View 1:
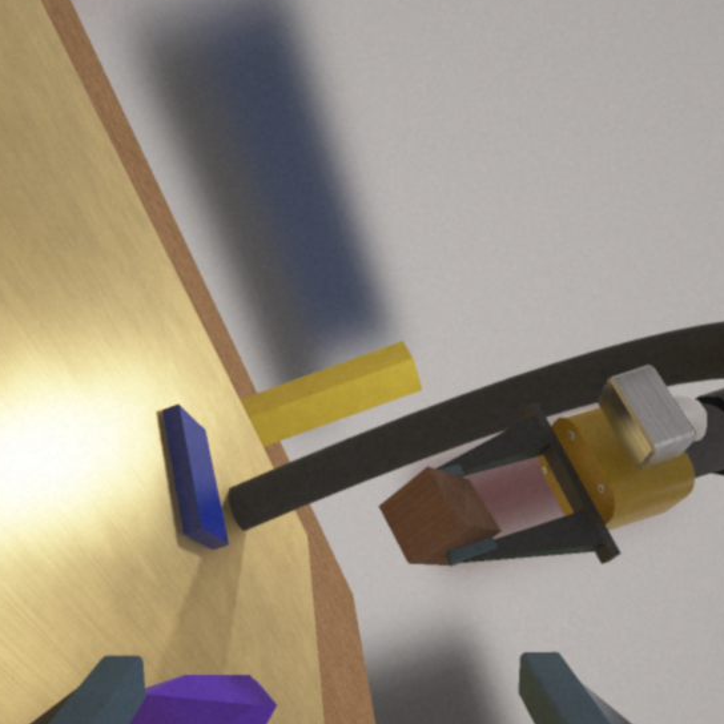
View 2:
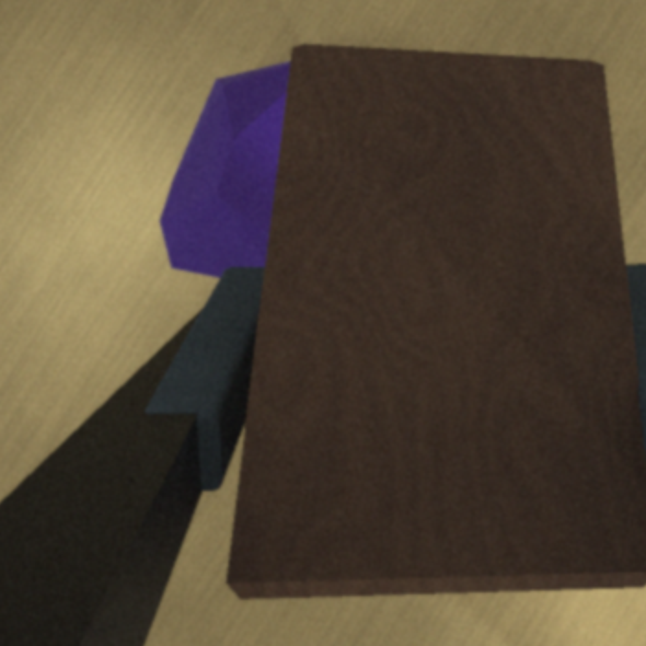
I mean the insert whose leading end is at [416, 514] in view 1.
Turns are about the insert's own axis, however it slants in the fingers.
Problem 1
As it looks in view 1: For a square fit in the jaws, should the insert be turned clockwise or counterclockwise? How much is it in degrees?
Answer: 7° clockwise
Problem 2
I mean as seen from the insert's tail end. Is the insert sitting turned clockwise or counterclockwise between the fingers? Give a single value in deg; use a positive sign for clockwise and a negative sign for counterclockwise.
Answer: 7
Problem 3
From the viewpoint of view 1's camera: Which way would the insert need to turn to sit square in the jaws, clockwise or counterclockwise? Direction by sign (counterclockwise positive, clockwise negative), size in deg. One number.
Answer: -7
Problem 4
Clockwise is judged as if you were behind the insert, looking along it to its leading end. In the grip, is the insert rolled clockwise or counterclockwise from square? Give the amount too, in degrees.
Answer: 7° clockwise
